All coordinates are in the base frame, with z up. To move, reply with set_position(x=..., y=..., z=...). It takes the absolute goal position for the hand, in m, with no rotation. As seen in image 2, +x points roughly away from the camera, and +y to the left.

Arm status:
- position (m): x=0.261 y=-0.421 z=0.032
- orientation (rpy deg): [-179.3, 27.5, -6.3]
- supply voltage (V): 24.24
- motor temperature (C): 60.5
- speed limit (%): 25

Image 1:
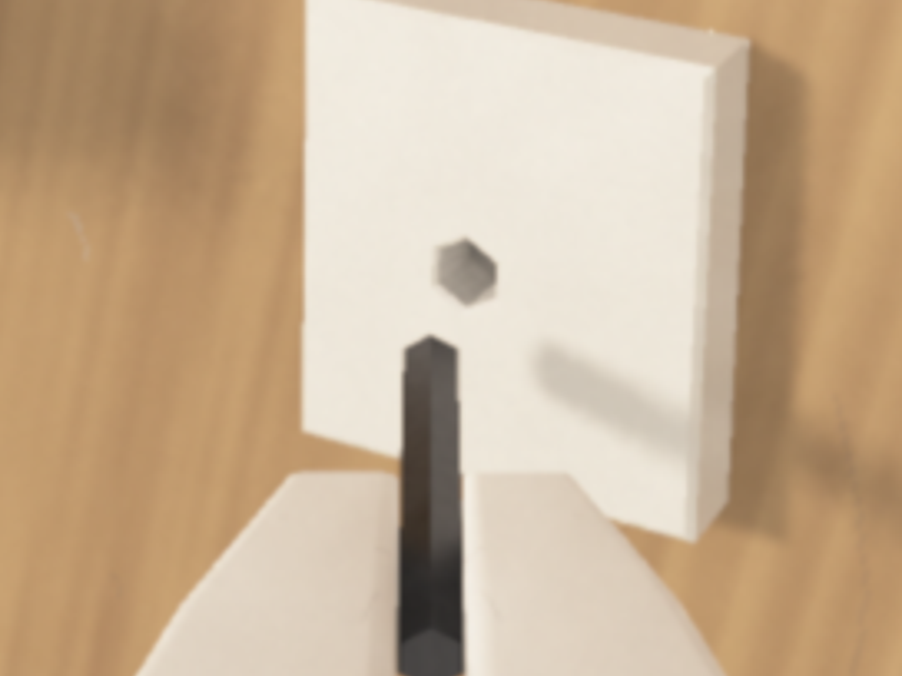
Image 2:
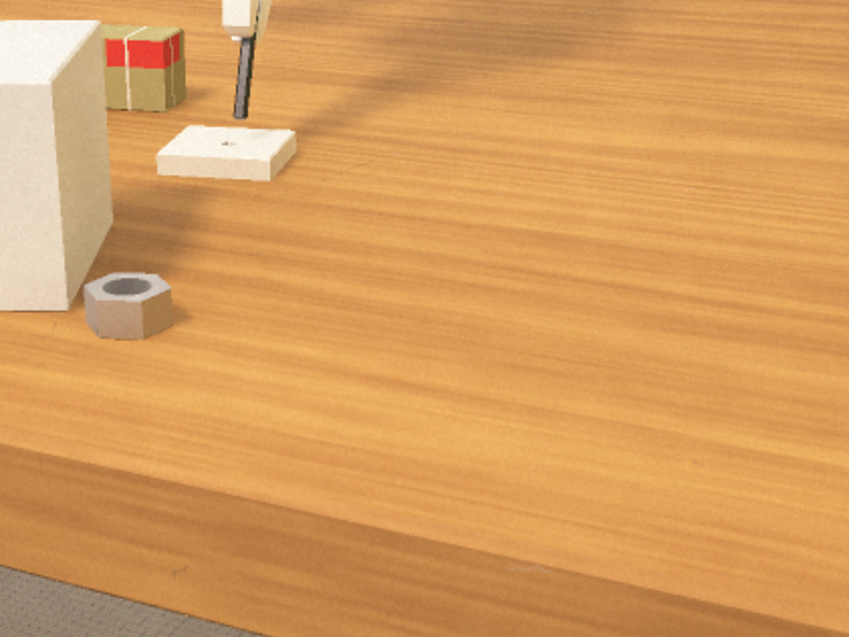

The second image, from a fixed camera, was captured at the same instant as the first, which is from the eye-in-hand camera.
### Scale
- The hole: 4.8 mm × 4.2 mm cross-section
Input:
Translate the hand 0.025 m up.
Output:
set_position(x=0.261, y=-0.421, z=0.057)
